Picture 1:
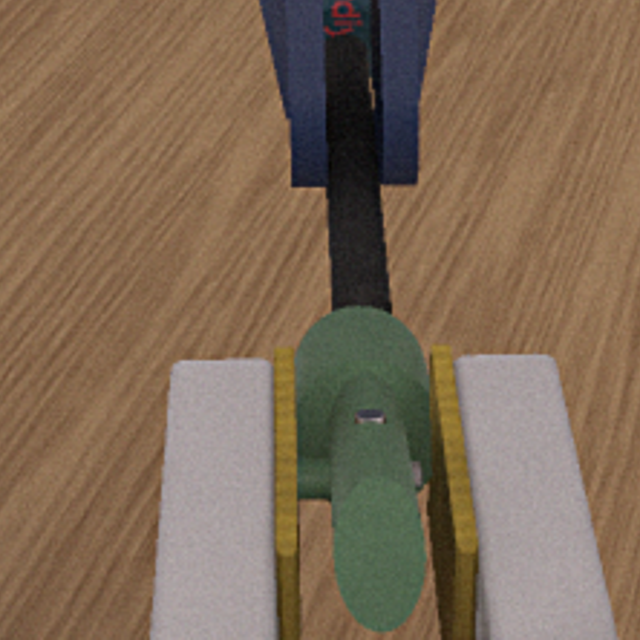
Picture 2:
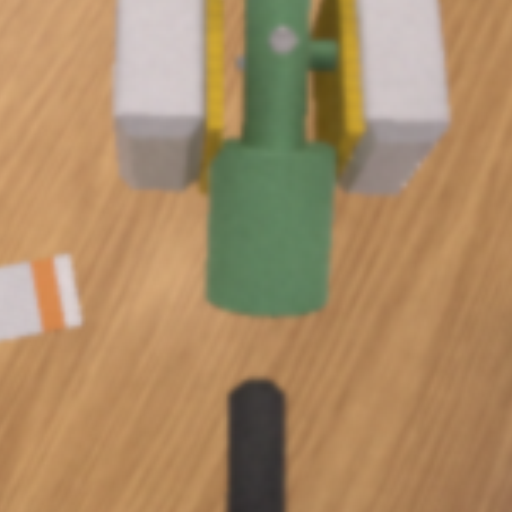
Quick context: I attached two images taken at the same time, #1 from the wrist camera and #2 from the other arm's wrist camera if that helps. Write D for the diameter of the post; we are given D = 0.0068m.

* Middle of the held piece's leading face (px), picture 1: (359, 373)
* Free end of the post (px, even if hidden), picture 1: (362, 321)
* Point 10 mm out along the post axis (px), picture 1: (368, 392)
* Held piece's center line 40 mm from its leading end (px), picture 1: (378, 539)
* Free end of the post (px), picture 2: (257, 380)
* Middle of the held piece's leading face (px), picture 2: (266, 300)
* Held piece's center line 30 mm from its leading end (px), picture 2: (277, 35)
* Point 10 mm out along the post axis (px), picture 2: (257, 295)
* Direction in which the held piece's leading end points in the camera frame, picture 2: [-0.01, 0.98, 0.19]
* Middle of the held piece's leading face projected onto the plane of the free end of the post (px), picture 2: (266, 378)
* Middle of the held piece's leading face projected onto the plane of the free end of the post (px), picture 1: (355, 309)
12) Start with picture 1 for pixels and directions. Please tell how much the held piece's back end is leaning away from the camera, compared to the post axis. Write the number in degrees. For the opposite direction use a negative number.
-29
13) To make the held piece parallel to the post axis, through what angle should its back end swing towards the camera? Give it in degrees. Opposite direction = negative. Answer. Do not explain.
-29
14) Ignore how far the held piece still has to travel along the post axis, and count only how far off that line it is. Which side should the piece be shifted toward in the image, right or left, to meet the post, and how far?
Right, 0.7 mm
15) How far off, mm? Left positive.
0.7 mm
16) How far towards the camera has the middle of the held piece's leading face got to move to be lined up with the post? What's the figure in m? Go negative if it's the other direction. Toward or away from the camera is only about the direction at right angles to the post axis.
-0.0018
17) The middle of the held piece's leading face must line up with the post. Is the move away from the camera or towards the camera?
Away
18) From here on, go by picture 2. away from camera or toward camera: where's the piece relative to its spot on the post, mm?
toward camera, 1.7 mm
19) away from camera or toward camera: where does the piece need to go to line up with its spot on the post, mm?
away from camera, 1.7 mm
